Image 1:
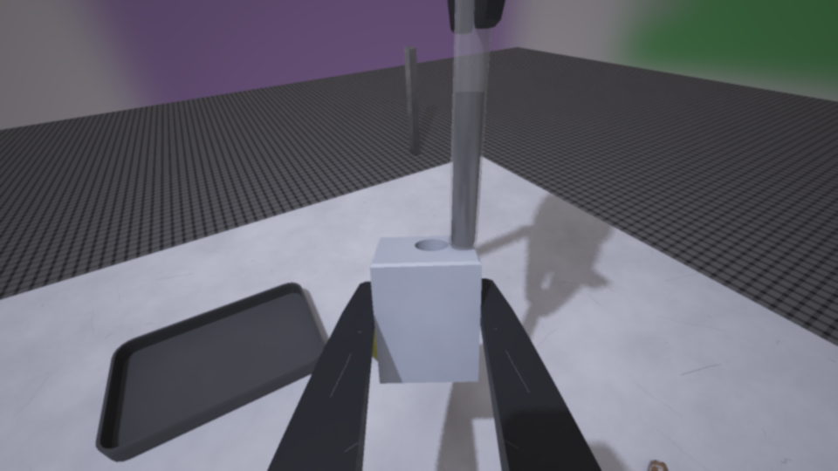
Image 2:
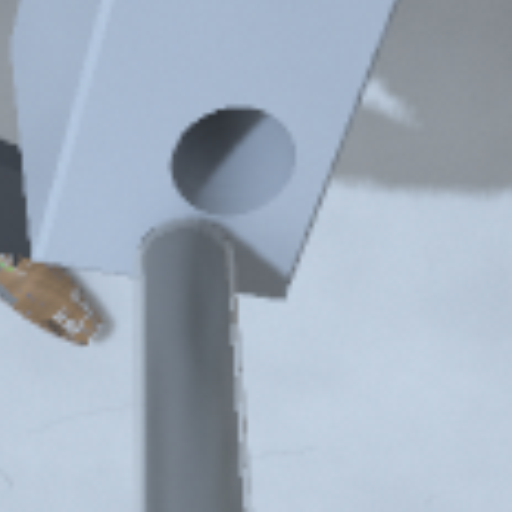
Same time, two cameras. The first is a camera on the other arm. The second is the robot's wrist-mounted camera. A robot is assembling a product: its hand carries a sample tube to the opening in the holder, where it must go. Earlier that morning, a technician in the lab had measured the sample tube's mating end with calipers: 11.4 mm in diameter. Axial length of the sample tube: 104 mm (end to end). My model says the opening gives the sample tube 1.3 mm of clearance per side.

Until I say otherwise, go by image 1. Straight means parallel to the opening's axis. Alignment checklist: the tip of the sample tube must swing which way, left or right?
right

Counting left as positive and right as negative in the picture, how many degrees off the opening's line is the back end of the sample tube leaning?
-2°

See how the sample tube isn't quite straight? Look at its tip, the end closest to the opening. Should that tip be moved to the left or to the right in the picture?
Right

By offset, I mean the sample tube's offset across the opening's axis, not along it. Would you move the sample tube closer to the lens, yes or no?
No

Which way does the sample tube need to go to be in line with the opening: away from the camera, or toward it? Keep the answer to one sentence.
It needs to go away from the camera.

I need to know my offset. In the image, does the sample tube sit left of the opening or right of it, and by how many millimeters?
Right of it, 13 mm

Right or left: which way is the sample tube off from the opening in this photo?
It's off to the right.

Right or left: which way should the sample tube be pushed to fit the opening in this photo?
It should be pushed to the left.

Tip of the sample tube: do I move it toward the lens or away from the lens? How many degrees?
Toward the lens, 6°

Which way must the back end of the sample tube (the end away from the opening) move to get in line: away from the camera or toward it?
Away from the camera
